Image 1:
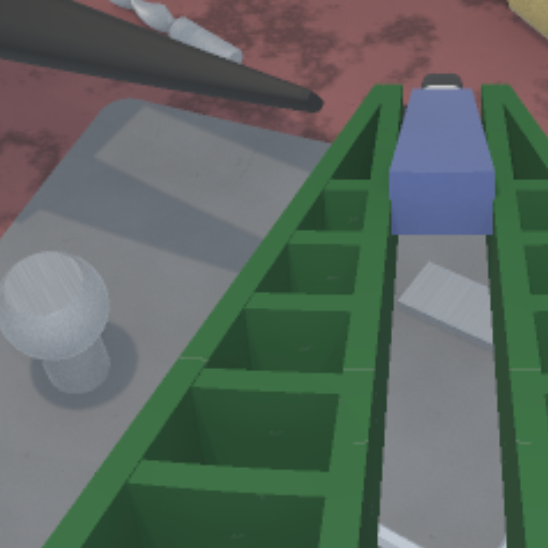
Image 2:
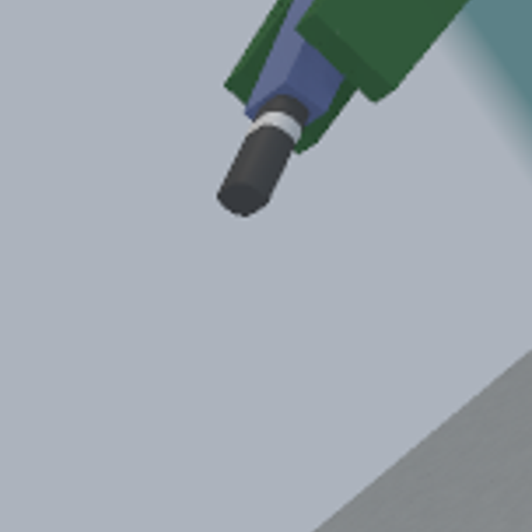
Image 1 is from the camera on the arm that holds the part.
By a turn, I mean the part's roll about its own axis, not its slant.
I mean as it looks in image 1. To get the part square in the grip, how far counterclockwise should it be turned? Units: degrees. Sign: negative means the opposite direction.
0
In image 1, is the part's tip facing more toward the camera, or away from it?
Away
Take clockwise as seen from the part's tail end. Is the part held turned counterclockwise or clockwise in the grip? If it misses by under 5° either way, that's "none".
none
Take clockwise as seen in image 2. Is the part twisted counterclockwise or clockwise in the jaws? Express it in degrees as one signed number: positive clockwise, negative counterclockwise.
0
